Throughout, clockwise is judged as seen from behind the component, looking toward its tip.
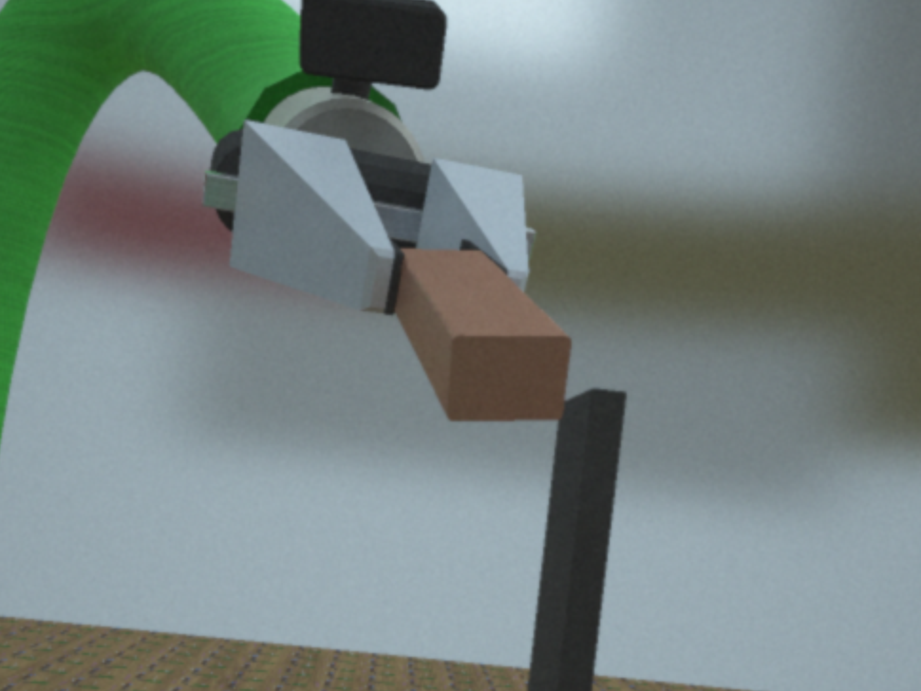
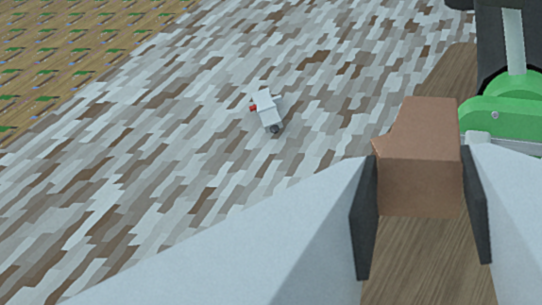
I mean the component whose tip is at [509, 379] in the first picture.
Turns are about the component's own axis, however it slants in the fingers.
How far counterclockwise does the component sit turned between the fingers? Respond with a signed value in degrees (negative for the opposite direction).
-8
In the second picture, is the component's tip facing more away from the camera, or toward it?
away
